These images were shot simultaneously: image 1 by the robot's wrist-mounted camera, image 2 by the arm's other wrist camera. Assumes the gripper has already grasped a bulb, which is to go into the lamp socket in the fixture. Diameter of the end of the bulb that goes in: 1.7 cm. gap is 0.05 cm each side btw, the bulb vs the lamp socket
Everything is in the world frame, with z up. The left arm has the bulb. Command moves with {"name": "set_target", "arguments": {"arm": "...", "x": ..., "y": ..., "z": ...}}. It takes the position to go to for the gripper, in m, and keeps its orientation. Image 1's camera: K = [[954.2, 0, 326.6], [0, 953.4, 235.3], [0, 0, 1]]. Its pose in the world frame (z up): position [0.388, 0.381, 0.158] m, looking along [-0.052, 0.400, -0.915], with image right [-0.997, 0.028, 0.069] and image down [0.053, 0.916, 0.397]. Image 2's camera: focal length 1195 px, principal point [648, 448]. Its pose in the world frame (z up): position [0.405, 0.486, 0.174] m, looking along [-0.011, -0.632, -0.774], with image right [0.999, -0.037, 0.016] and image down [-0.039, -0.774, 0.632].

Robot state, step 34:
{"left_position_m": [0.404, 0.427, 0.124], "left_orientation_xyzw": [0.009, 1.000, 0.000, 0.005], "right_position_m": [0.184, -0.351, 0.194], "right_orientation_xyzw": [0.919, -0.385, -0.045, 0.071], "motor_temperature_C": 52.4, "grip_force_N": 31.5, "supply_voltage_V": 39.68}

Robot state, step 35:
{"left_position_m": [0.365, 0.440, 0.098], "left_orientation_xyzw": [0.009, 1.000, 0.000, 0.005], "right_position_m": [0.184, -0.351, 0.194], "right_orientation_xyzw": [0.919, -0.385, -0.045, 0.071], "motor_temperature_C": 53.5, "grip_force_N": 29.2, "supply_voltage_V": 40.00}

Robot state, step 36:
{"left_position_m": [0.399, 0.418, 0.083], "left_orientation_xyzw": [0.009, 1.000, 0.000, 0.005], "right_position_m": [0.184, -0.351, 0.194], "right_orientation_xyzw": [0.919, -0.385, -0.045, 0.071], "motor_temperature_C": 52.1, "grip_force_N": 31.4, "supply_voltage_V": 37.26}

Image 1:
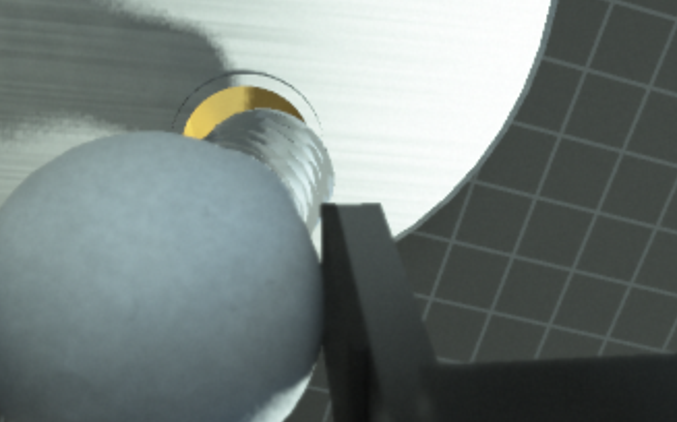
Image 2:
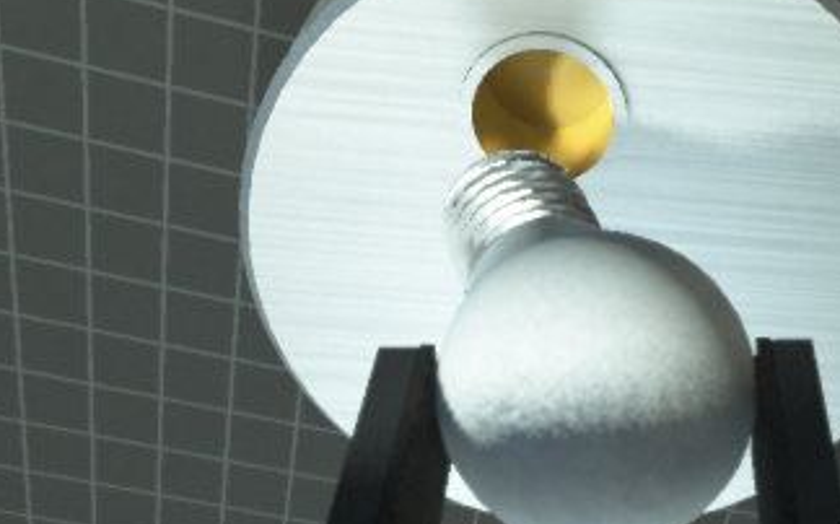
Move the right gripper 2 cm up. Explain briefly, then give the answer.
Now at [0.184, -0.351, 0.194]
Move by [0.000, 0.000, 0.020]
x: 0.184 + 0.000 = 0.184
y: -0.351 + 0.000 = -0.351
z: 0.194 + 0.020 = 0.214
So: {"name": "set_target", "arguments": {"arm": "right", "x": 0.184, "y": -0.351, "z": 0.214}}
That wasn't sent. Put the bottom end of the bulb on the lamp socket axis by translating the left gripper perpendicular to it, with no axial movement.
{"name": "set_target", "arguments": {"arm": "left", "x": 0.402, "y": 0.421, "z": 0.083}}
